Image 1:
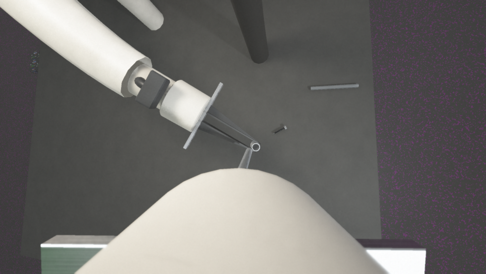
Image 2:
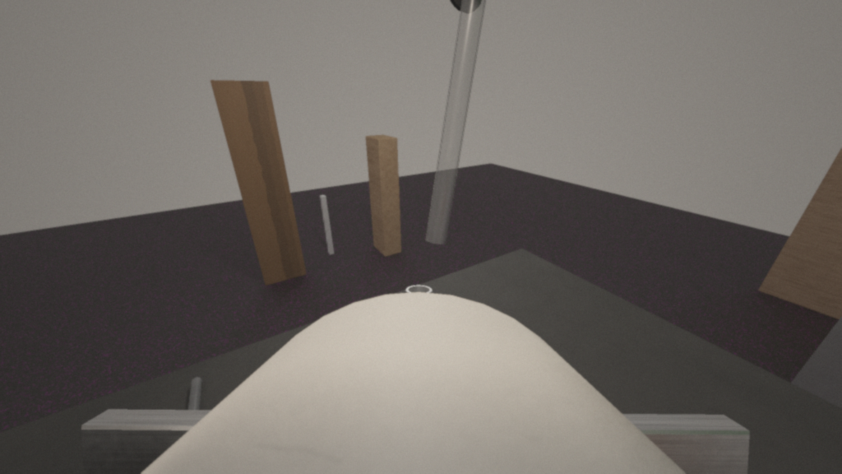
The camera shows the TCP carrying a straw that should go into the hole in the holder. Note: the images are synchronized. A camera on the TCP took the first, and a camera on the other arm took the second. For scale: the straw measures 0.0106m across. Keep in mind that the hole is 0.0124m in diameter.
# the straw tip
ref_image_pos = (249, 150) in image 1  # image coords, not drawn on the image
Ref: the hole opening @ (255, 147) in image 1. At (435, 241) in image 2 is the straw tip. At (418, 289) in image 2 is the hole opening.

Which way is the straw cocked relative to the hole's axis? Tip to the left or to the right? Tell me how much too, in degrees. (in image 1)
right, 5.9 deg
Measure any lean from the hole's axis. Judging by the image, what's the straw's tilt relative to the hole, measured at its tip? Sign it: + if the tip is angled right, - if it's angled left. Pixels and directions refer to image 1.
5.9°
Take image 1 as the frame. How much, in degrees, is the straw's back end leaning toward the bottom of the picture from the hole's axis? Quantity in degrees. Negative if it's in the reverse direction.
5.2
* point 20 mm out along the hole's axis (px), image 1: (256, 148)
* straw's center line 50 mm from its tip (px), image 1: (245, 159)
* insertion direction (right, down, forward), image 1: [0.02, -0.07, 1.00]
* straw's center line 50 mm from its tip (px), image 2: (451, 142)
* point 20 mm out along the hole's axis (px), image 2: (419, 255)
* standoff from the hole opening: 30.3 mm
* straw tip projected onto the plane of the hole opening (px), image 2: (434, 296)
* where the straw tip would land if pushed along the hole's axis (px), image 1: (248, 148)
